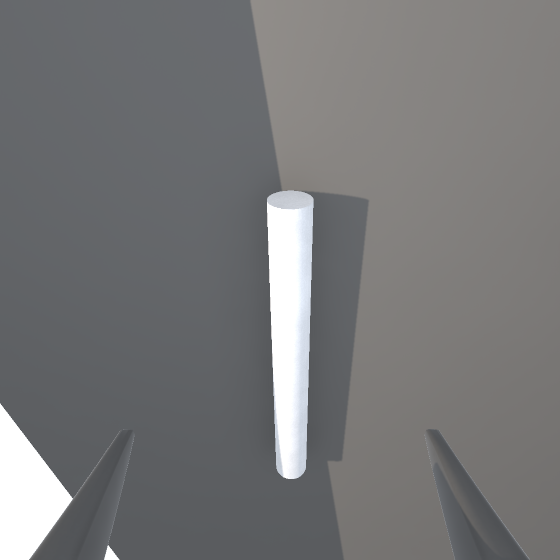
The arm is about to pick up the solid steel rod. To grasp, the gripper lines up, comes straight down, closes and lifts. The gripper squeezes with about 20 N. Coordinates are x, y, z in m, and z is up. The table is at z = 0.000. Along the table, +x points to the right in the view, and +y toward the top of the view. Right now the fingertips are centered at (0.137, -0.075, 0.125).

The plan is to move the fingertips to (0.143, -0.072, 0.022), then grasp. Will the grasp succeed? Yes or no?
No

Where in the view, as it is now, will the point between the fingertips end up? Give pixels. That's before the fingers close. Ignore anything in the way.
(291, 258)

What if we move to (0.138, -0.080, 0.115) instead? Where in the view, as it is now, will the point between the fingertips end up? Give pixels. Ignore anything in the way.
(281, 418)

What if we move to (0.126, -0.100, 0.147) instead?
(243, 546)

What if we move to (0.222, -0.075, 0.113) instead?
(529, 404)

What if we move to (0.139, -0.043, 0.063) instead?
(284, 247)

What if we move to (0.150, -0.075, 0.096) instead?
(313, 369)

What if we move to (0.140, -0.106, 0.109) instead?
(285, 451)

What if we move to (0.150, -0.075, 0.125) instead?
(320, 432)
